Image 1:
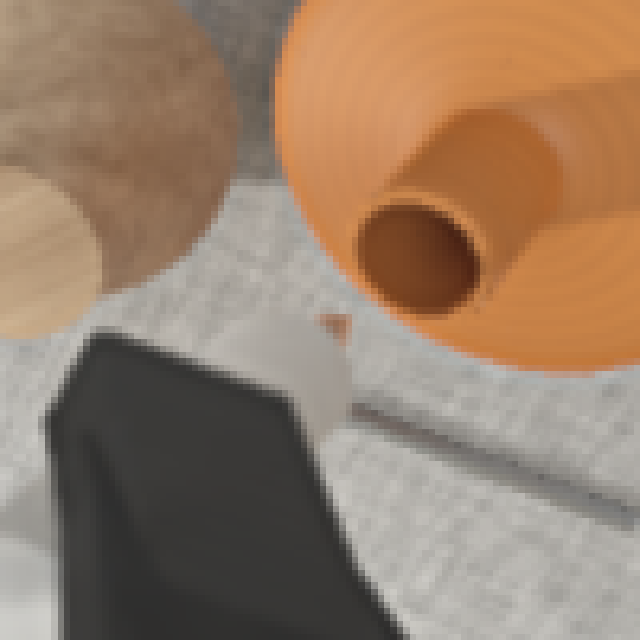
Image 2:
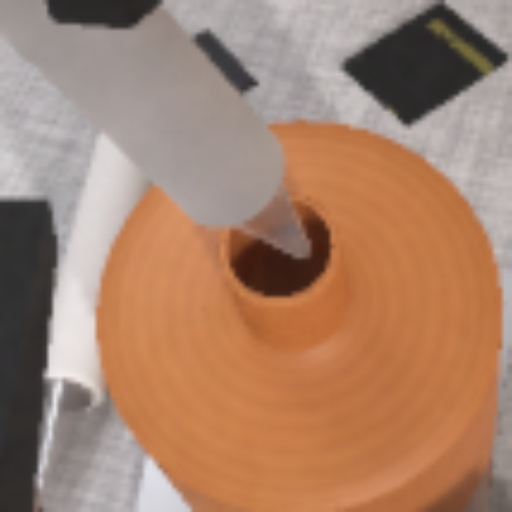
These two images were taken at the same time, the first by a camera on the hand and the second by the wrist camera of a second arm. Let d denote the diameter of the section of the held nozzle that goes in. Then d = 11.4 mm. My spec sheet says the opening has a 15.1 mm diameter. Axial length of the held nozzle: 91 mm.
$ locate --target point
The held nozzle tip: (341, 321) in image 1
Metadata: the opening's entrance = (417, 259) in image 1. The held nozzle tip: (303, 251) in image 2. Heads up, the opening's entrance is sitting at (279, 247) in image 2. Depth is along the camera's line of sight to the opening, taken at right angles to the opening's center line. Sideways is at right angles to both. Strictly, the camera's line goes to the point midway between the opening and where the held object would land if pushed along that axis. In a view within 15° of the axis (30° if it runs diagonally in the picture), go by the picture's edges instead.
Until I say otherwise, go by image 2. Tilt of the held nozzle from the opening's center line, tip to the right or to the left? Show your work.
Tip at (303, 251)
50 mm back along its center line: (135, 74)
If it were straight, that would be at (264, 105)
The difference has a component of 116.4 px to the left
At about 8.94 px/mm, that's 116.4 / 8.94 = 13.0 mm
Its tail end leans asin(13.0 / 50) = 15° that way, so its tip points to the right
=> Right
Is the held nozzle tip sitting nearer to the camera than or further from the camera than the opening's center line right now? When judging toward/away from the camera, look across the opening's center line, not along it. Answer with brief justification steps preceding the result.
Image 2: tip at (303, 251), opening at (279, 247)
Image 1: tip at (341, 321), opening at (417, 259)
Let g be the gap along the axis, d the offset away from image 2's camera, and s the offset to the right in image 2
s ≈ 3.1 mm
In image 2 it looks -1.5 mm out along the axis: 0.34 g + 0.94 d - 0.02 s = -1.5
In image 1 it looks 10.8 mm out along the axis: 0.59 g - 0.53 d + 0.61 s = 10.8
Solving: g = 10.4 mm, d = -5.3 mm
=> Nearer
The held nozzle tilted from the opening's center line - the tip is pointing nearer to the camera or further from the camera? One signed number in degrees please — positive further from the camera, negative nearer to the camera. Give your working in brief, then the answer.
Tip at (303, 251)
50 mm back along its center line: (135, 74)
If it were straight, that would be at (264, 105)
The difference has a component of 75.6 px further from the camera
At about 8.06 px/mm, that's 75.6 / 8.06 = 9.4 mm
Its tail end leans asin(9.4 / 50) = 11° that way, so its tip points nearer to the camera
=> -11
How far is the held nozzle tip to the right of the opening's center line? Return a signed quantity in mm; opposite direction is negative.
3.1
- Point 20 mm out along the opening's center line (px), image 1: (345, 343)
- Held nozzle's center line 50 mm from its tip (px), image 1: (197, 457)
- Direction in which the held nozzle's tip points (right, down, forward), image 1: [0.48, -0.19, 0.86]
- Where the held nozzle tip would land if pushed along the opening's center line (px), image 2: (309, 274)
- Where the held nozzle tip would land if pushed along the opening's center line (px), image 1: (378, 279)
